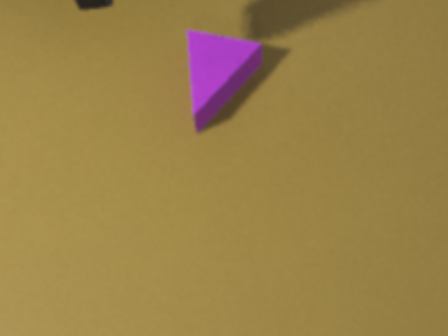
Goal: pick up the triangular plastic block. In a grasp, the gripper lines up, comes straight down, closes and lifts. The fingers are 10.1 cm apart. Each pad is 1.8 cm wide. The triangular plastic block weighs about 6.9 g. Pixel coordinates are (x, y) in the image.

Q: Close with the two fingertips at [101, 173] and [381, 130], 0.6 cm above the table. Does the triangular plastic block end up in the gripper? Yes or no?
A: No
